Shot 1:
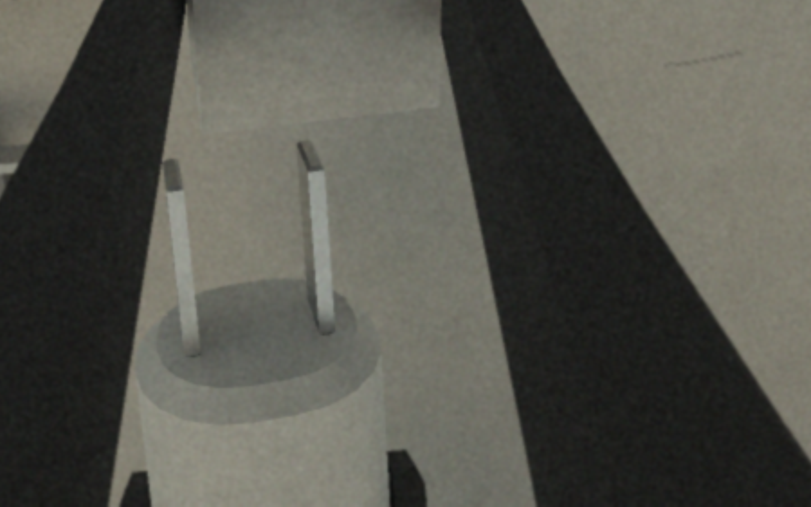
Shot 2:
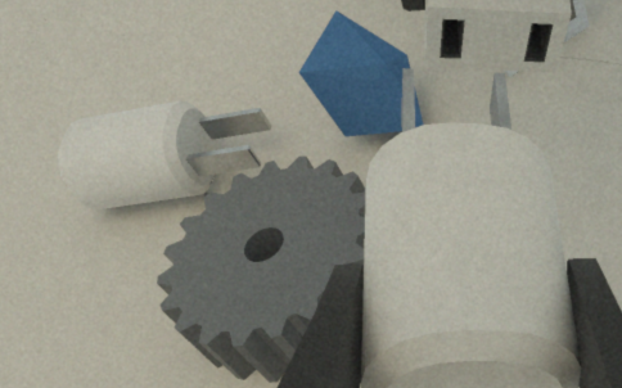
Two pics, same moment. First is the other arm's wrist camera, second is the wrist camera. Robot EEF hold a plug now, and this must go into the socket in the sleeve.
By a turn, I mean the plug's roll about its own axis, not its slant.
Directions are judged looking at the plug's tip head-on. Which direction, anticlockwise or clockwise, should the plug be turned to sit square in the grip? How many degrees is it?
clockwise, 6°

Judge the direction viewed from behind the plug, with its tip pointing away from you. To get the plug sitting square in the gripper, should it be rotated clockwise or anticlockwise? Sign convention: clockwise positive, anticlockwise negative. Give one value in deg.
-6

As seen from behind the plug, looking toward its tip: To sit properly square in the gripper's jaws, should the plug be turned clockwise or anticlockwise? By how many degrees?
anticlockwise, 6°

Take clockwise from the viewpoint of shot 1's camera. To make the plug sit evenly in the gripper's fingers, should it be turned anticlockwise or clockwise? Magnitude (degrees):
clockwise, 6°
